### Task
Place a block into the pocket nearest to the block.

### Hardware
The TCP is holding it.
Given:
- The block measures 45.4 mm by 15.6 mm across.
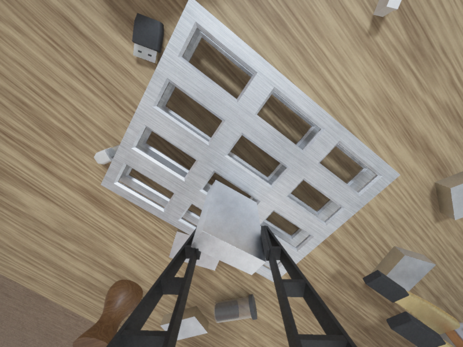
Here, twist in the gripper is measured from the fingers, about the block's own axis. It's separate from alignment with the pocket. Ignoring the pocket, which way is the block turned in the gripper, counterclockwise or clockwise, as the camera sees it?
It's turned clockwise in the gripper.
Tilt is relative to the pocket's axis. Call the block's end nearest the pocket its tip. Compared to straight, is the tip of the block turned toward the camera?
Yes
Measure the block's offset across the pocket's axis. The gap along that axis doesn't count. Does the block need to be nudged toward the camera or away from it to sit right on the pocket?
Away from it
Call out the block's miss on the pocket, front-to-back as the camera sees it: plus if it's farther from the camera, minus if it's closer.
-2.3 mm
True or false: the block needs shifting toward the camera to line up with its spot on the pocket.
False
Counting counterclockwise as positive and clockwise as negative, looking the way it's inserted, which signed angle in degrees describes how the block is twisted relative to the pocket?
3.5°
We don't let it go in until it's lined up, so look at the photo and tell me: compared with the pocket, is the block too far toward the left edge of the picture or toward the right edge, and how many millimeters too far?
Toward the right edge, 2.1 mm
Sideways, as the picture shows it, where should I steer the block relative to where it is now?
Further left
